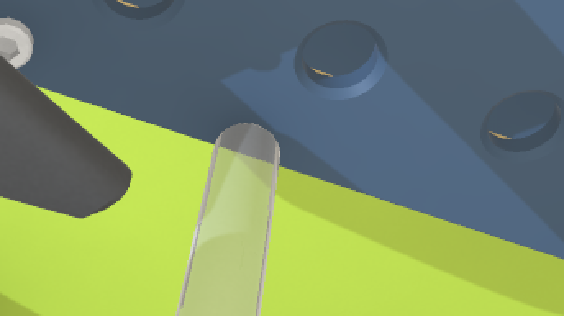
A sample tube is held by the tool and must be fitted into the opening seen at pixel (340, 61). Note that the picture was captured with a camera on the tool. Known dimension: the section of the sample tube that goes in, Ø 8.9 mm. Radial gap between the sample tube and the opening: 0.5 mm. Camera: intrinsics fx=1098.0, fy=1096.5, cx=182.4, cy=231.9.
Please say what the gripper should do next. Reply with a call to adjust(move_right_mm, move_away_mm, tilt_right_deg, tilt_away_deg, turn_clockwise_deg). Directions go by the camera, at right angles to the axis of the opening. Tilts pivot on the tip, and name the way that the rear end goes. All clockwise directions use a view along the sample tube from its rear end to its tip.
adjust(13.6, -10.4, 6, 8, 0)
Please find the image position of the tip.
[247, 149]
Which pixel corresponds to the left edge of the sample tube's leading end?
[218, 151]
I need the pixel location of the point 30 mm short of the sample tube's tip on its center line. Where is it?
[224, 281]
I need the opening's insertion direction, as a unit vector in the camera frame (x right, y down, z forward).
[0.01, -0.65, 0.76]
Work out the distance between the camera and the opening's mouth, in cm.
14.4 cm
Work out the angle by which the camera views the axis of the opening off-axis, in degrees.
32.5 deg
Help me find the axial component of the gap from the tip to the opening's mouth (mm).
2 mm
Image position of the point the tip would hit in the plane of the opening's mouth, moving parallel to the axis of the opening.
[246, 140]
